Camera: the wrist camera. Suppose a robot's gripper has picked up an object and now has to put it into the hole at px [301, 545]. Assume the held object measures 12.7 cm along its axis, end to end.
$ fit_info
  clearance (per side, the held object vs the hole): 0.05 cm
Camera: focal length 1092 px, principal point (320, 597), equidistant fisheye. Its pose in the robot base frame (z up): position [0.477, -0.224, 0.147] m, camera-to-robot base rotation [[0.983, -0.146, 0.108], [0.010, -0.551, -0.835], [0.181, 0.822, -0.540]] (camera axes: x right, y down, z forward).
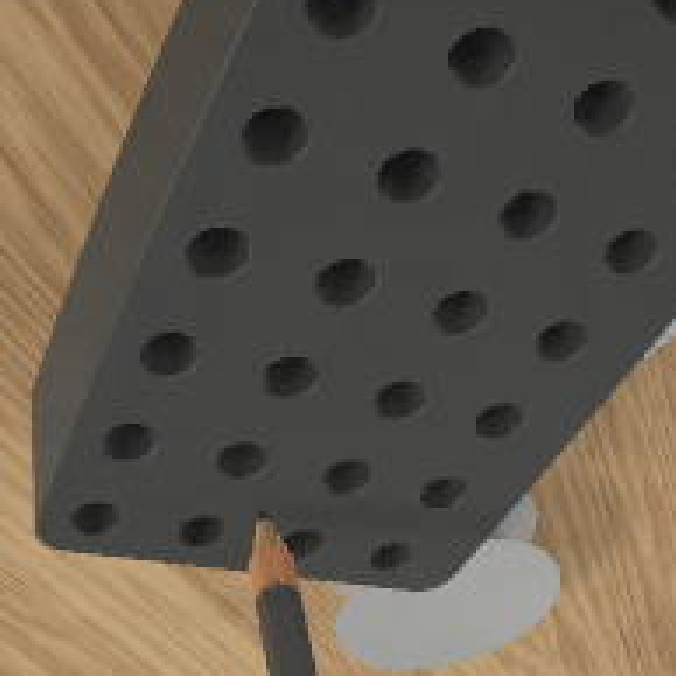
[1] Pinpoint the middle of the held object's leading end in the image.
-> (261, 512)
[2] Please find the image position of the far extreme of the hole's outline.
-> (304, 559)
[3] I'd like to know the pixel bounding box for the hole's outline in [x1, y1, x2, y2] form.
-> [278, 531, 324, 559]
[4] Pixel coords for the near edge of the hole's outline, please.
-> (299, 532)
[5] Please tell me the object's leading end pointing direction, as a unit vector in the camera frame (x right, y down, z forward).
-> [-0.18, -0.87, 0.46]
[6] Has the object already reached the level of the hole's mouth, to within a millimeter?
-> yes
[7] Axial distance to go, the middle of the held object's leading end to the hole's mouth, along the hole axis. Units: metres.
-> 0.0002 m
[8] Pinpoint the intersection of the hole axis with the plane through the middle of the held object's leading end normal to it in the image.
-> (301, 546)
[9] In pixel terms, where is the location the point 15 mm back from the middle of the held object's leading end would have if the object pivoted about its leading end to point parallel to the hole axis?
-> (275, 583)
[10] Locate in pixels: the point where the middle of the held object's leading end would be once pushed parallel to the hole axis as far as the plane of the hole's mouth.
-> (261, 511)
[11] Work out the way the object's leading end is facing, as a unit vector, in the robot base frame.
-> [0.00, 0.09, -1.00]
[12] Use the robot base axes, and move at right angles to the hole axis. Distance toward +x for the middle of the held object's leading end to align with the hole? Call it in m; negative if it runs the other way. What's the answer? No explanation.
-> 0.0070
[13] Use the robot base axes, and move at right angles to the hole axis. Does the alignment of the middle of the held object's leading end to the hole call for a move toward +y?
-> no
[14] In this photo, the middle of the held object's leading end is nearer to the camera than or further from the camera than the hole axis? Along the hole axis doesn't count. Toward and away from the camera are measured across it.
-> nearer
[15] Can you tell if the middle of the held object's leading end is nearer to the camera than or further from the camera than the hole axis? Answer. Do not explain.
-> nearer
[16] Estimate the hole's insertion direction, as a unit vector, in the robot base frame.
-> [0.00, 0.00, -1.00]
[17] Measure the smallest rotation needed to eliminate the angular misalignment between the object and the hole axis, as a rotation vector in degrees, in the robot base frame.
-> [-5, 0, 0]
